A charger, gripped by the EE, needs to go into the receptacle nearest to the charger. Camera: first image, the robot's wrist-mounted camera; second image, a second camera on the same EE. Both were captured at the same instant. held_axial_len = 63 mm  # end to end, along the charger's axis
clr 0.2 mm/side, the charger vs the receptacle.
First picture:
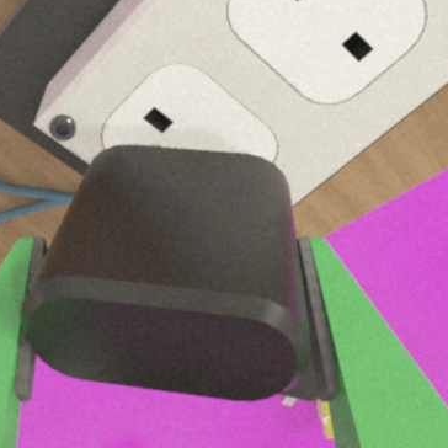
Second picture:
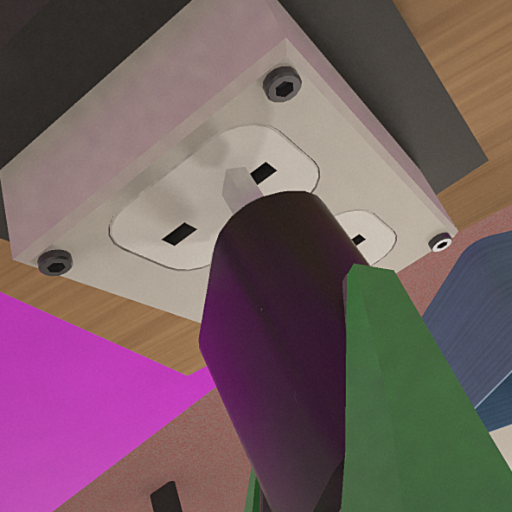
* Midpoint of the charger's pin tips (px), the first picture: (191, 153)
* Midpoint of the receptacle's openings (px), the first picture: (190, 145)
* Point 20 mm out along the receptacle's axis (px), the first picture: (196, 190)
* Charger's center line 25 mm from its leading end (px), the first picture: (182, 209)
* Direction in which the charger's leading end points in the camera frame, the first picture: [0.16, -0.46, 0.87]
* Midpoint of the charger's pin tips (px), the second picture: (224, 221)
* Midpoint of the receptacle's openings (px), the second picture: (218, 205)
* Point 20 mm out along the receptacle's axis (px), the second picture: (247, 283)
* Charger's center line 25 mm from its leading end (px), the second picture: (275, 310)
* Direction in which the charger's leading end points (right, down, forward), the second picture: [-0.42, -0.68, 0.60]
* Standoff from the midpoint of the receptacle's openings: 4.3 mm
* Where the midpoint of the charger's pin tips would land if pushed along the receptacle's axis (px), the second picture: (218, 206)
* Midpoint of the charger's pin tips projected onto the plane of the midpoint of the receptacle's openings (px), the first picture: (190, 144)
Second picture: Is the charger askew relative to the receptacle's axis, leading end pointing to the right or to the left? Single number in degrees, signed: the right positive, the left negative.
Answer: -6.3
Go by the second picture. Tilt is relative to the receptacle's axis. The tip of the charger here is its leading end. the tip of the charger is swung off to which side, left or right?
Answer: left
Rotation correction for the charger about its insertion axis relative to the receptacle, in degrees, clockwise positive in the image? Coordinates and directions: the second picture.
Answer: +41.1
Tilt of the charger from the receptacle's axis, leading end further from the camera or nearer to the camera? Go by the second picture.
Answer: Further
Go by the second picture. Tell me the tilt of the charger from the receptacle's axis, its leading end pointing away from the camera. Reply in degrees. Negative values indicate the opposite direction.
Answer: 7.1
